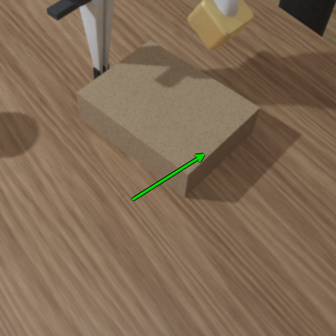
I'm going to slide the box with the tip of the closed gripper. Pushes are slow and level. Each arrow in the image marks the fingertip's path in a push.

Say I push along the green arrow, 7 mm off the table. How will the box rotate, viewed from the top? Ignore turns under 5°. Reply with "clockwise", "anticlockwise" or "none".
anticlockwise
